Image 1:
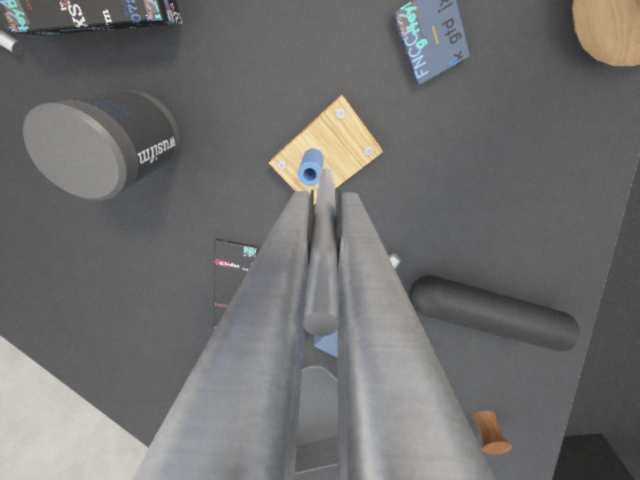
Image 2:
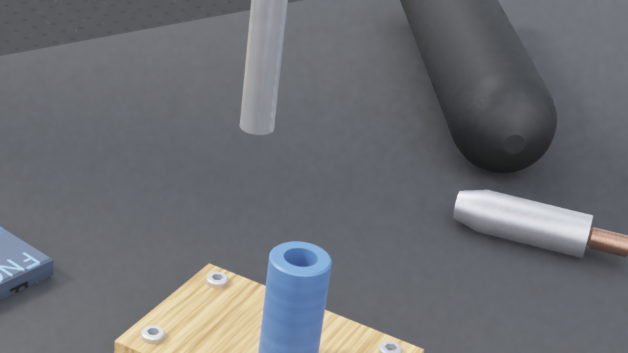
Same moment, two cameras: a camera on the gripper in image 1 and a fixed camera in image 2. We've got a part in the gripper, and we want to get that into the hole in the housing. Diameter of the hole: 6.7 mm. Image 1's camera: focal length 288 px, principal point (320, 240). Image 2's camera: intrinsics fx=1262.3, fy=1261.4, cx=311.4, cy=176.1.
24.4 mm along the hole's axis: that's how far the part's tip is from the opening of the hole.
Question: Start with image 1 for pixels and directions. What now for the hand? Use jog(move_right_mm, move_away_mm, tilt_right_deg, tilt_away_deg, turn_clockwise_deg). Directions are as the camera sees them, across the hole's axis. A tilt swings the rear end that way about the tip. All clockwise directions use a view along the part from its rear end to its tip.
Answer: jog(-7.3, 9.6, -1, 0, 0)
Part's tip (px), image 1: (326, 175)
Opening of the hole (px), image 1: (309, 174)
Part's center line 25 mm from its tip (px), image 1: (325, 202)
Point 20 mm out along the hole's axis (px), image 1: (306, 190)
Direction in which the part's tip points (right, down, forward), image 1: [0.03, -0.54, 0.84]
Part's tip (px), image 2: (256, 127)
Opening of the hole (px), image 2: (300, 257)
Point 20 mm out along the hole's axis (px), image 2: (312, 166)
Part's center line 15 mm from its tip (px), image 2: (264, 52)
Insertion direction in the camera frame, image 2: [-0.11, 0.87, 0.48]
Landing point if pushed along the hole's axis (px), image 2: (245, 237)
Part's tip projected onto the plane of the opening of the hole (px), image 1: (327, 157)
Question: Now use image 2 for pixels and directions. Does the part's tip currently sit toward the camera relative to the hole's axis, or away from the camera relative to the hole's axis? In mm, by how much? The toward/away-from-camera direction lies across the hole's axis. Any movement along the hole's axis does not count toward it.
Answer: Away, 4.7 mm
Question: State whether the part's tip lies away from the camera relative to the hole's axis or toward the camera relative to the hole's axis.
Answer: Away
